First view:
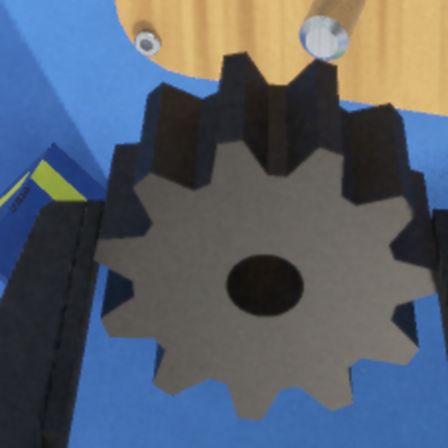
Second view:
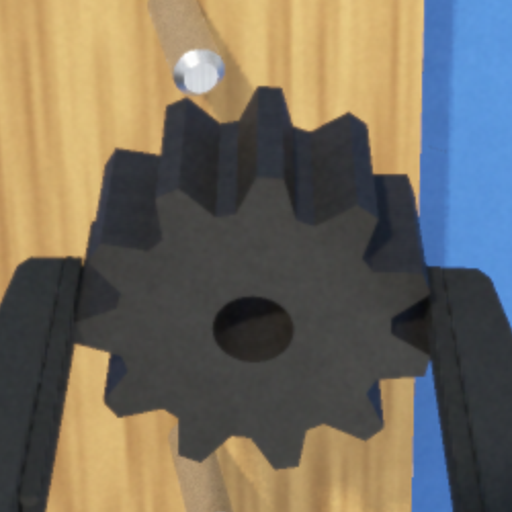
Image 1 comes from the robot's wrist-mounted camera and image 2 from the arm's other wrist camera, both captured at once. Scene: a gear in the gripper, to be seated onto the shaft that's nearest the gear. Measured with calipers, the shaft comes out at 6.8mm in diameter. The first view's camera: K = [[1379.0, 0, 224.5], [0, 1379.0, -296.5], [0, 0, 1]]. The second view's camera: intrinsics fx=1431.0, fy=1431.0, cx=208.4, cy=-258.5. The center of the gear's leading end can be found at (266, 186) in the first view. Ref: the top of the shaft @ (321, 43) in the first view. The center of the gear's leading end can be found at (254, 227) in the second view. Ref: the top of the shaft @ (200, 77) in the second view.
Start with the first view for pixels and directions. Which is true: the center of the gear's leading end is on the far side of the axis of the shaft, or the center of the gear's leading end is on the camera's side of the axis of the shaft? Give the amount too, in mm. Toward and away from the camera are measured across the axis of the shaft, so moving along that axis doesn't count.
0 mm

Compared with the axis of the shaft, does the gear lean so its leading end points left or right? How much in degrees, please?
Left, 14 deg

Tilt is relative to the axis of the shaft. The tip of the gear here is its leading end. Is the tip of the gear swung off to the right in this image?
No.
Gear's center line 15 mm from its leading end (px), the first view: (265, 282)
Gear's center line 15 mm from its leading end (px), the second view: (253, 326)
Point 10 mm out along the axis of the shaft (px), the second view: (218, 122)
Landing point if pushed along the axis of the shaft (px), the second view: (195, 78)
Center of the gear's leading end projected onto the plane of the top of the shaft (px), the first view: (326, 43)

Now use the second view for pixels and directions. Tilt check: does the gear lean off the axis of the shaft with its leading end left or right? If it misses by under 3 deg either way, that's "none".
Right

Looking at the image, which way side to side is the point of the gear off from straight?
Right
